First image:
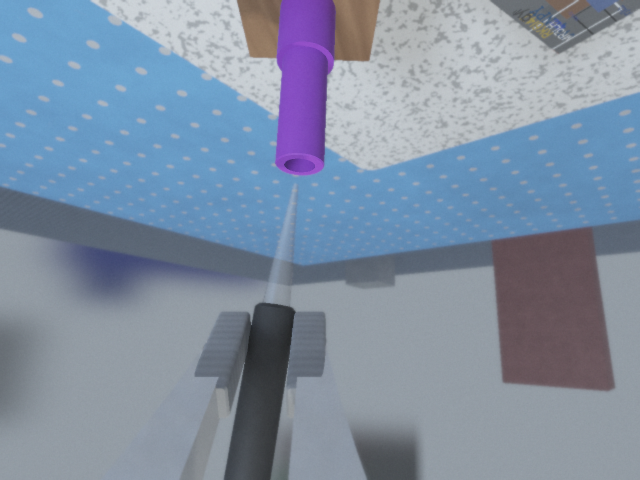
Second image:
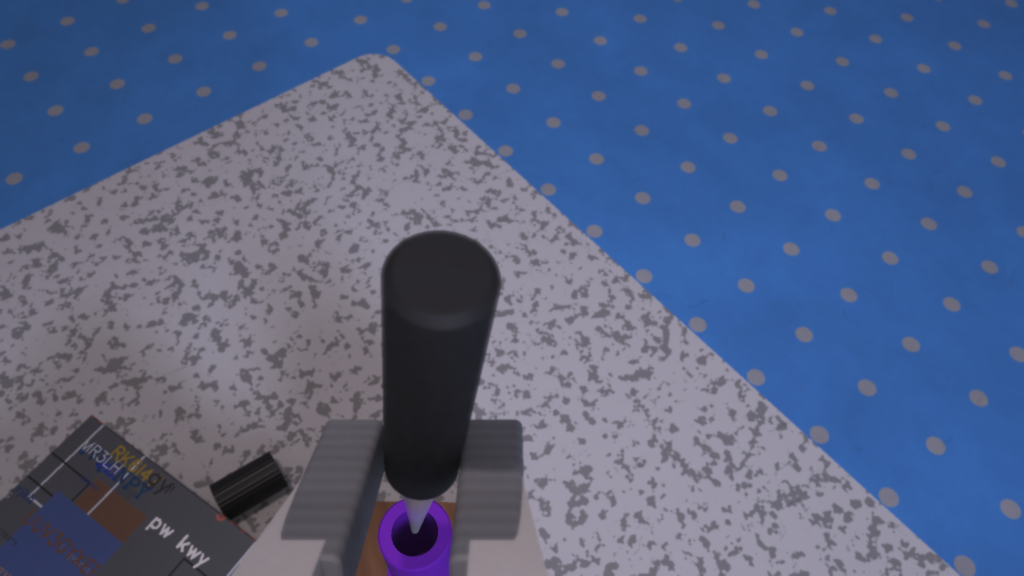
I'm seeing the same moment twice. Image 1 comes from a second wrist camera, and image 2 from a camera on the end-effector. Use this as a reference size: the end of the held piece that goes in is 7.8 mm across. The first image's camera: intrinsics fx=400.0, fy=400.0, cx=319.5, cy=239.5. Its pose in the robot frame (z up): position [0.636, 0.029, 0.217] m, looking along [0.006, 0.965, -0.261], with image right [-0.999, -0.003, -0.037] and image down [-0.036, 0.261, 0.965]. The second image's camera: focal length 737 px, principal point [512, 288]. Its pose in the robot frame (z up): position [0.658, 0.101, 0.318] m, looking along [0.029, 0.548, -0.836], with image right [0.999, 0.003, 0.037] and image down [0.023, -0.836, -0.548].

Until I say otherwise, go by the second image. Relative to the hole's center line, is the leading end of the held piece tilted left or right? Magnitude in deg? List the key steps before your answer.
Leading end at [414, 529]
50 mm back along its center line: [425, 432]
If it were straight, that would be at [388, 432]
The difference has a component of 35.0 px right
At about 7.22 px/mm, that's 35.0 / 7.22 = 4.8 mm
Its tail end leans asin(4.8 / 50) = 6° that way, so its leading end points left
Answer: left, 6°
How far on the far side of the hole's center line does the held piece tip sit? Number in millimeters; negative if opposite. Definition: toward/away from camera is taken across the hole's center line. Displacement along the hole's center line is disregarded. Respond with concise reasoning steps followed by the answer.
The second image: leading end at [414, 529], hole at [414, 532]
The first image: leading end at [296, 184], hole at [299, 165]
Let g be the gap along the axis, d the offset away from the second image's camera, and s the offset to the right in the second image
s ≈ 0.2 mm
In the second image it looks 0.5 mm out along the axis: 0.27 g + 0.96 d = 0.5
In the first image it looks 5.7 mm out along the axis: 0.9 g + 0.4 d + 0.17 s = 5.7
Solving: g = 6.9 mm, d = -1.4 mm
Answer: -1.4
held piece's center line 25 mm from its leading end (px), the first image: [282, 265]
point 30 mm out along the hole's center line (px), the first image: [294, 260]
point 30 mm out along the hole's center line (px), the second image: [401, 485]
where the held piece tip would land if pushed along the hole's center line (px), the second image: [417, 538]
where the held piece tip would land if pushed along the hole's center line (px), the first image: [297, 163]
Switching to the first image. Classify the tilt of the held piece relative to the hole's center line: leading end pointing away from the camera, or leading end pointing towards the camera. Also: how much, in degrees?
towards, 1°
